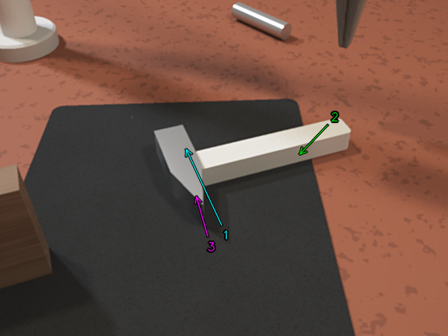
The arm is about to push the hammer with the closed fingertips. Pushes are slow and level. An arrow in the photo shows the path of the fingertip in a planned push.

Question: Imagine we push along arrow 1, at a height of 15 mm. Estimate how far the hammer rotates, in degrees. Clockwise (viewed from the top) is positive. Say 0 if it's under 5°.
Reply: -15
